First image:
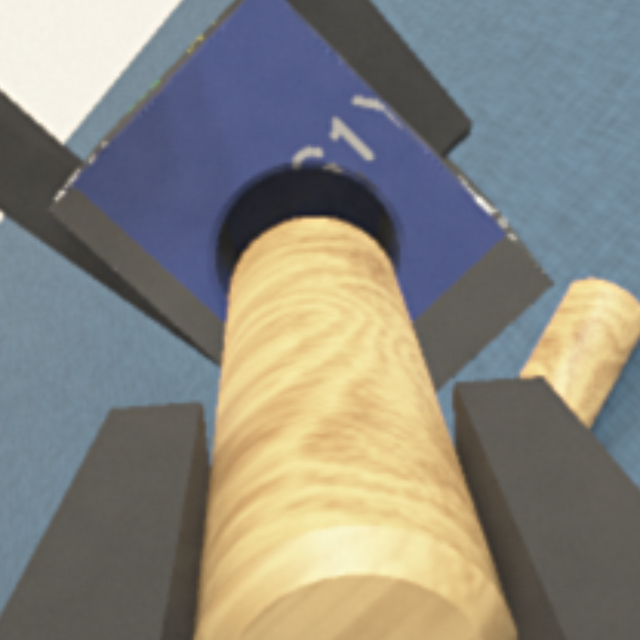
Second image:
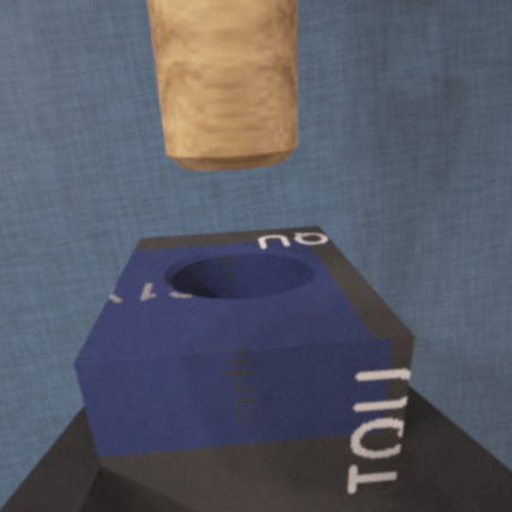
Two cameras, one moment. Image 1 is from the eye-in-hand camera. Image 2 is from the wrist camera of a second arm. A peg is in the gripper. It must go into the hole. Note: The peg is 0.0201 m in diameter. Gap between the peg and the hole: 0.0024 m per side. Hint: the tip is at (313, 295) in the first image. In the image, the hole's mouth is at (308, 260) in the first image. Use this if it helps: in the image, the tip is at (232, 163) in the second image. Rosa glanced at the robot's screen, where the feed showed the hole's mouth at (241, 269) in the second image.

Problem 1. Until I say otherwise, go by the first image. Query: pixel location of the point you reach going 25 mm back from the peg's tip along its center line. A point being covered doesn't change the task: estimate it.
(321, 367)
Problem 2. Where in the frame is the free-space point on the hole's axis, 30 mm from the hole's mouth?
(316, 332)
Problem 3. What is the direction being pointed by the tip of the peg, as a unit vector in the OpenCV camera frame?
[-0.06, -0.32, 0.94]
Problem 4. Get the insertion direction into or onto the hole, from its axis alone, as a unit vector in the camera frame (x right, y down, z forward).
[-0.06, -0.32, 0.94]
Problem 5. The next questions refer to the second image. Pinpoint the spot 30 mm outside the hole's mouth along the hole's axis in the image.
(229, 68)
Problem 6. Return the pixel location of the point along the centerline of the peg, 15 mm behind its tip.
(225, 49)
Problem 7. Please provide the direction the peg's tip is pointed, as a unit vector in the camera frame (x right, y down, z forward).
[0.05, 0.88, 0.47]
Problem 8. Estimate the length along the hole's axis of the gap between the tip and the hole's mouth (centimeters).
1.73
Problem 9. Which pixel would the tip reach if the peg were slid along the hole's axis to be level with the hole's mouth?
(239, 269)
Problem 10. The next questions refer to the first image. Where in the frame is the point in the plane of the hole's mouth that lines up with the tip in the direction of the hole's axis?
(309, 257)
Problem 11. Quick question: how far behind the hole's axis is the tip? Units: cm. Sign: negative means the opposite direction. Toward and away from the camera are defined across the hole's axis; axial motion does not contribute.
-0.04
